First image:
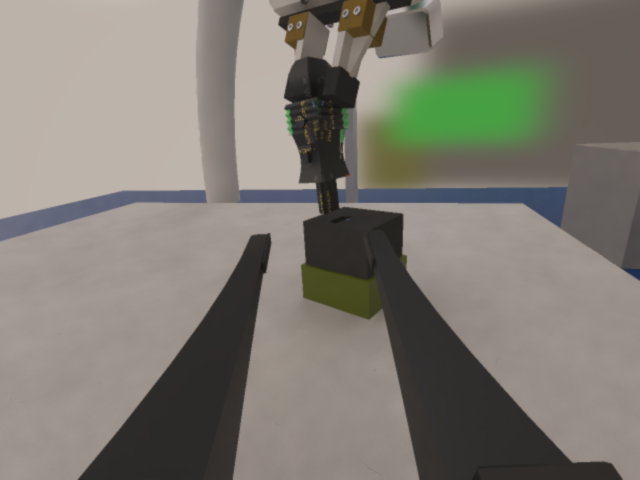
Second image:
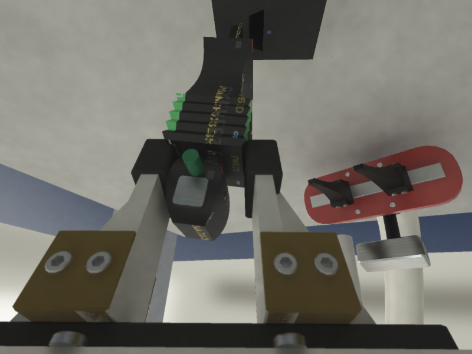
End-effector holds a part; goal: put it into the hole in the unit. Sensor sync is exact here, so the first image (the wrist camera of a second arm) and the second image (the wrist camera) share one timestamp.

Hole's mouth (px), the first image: [340, 219]
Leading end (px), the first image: [328, 211]
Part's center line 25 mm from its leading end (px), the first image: [324, 175]
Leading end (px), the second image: [238, 40]
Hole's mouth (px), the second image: [256, 32]
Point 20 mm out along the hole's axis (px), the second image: [255, 59]
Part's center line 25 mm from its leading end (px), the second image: [230, 76]
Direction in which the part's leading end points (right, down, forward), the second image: [0.15, -0.88, 0.46]
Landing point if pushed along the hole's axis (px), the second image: [238, 34]
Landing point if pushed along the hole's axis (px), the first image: [329, 218]

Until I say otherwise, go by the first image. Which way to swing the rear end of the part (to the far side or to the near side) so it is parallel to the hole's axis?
Near side

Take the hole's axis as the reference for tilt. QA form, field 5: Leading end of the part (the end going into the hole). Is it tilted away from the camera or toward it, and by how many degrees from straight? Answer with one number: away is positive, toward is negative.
-3°

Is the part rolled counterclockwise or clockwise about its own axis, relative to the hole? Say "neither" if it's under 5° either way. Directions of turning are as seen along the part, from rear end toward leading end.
neither

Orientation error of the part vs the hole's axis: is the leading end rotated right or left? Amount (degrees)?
4° right

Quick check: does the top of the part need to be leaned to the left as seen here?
No.

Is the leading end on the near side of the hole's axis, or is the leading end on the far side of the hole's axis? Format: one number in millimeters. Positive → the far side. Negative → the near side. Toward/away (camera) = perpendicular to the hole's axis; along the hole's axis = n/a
4.3

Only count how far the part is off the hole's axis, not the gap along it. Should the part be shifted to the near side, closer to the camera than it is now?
Yes

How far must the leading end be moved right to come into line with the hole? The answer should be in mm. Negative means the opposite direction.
7.7
